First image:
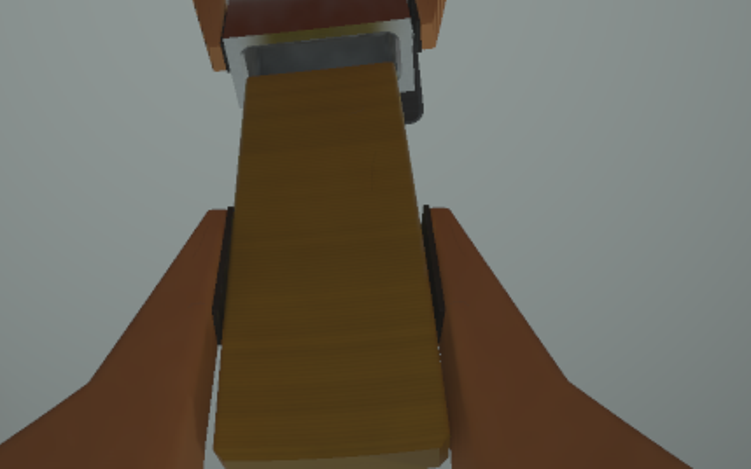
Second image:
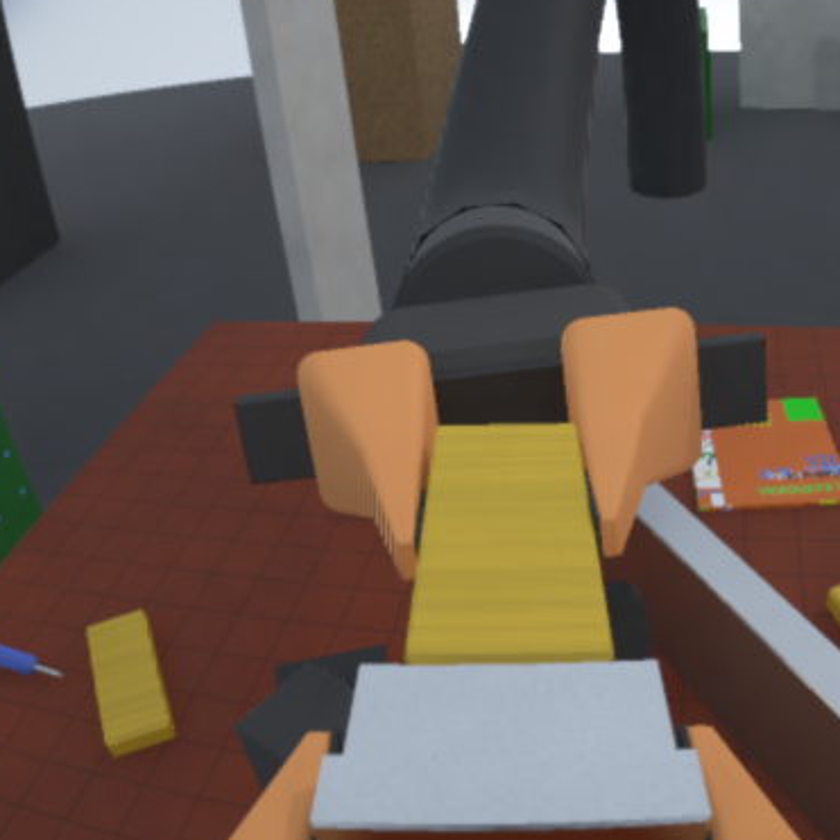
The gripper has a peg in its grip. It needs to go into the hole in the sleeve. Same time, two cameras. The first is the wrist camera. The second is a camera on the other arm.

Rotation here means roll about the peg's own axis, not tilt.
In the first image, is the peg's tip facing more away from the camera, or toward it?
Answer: away

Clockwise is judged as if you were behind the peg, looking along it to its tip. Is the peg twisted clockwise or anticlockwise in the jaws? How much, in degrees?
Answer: anticlockwise, 6°

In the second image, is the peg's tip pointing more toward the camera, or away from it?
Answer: toward

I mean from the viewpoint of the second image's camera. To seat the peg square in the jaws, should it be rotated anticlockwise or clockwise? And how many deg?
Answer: anticlockwise, 6°

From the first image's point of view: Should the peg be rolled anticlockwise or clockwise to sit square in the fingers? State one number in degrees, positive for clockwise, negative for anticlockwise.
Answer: 6

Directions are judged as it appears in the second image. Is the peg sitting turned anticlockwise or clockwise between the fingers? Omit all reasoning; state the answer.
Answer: clockwise
